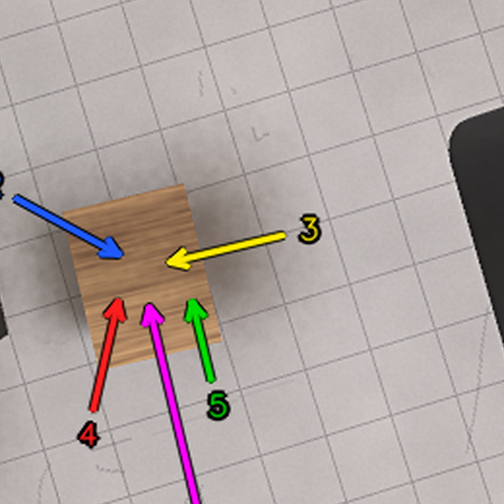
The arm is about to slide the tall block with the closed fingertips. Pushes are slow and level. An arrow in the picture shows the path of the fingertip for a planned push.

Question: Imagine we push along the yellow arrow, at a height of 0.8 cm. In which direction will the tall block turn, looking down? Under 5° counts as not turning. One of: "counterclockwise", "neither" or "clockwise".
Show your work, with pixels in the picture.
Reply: The push goes from (282, 235) to (170, 262).
In the picture, it goes mostly left.
The center of mass is at (141, 271).
The push's line passes through the center of mass.
Pushing left, through the center of mass, slides it with almost no turn.
Answer: neither
